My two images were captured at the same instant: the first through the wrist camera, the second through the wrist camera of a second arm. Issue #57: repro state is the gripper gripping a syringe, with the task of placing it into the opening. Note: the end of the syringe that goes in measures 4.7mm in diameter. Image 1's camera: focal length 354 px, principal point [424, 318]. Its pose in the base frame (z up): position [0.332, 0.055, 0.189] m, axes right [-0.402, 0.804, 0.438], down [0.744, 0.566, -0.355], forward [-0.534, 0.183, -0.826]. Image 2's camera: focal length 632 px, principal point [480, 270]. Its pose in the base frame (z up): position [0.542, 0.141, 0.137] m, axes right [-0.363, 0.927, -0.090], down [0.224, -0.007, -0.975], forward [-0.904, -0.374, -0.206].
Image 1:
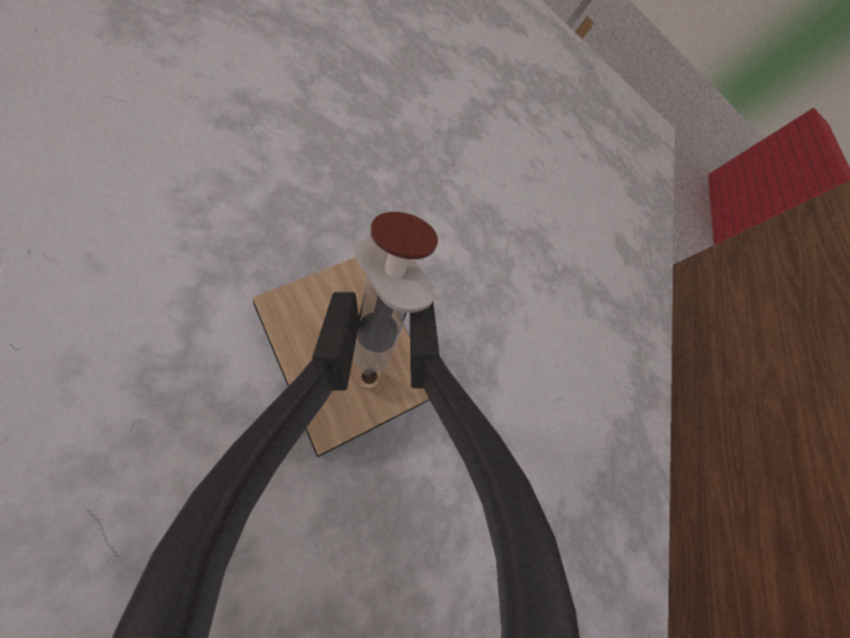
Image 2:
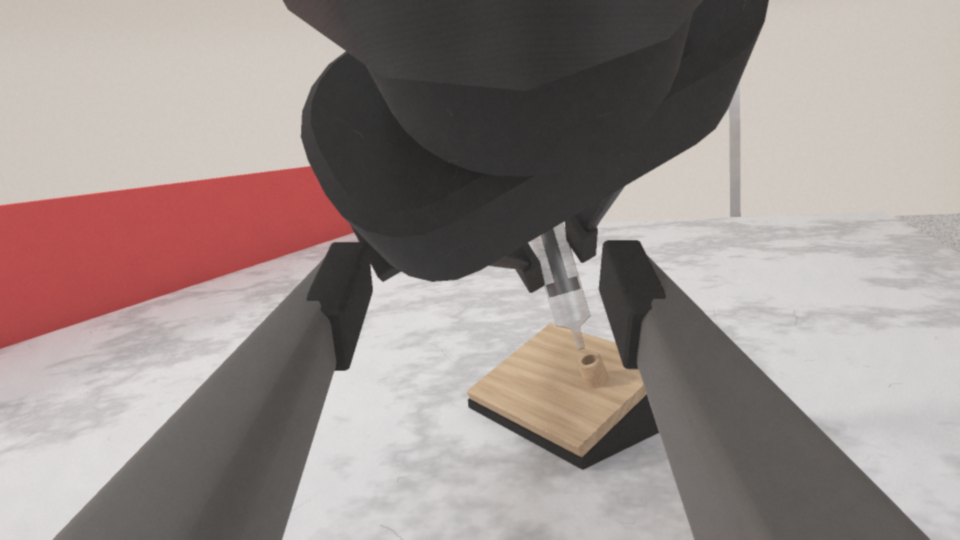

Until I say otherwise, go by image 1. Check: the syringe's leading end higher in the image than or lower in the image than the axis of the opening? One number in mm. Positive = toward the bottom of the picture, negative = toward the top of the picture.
-1.7

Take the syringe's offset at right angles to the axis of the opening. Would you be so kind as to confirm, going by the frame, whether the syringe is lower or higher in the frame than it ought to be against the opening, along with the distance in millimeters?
Higher, 1.7 mm

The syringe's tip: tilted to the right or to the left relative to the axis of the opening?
left

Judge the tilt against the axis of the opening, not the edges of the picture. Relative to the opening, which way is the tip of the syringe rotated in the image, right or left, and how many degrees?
Left, 9 degrees

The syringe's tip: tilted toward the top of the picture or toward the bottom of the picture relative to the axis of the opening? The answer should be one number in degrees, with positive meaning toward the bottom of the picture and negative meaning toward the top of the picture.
26

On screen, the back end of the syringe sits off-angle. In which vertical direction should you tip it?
Down
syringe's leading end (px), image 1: [366, 371]
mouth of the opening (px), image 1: [369, 376]
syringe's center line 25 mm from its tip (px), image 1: [375, 338]
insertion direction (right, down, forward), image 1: [-0.13, 0.23, 0.97]
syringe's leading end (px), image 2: [581, 348]
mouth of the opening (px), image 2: [588, 359]
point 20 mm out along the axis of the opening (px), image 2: [574, 323]
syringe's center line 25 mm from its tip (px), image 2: [565, 295]
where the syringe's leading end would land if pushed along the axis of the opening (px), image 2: [585, 358]
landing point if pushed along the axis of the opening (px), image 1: [367, 372]

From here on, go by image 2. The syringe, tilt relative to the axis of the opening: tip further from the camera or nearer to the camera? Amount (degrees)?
nearer, 28 degrees

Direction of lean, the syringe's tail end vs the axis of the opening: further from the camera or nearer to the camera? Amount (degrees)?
further, 28 degrees
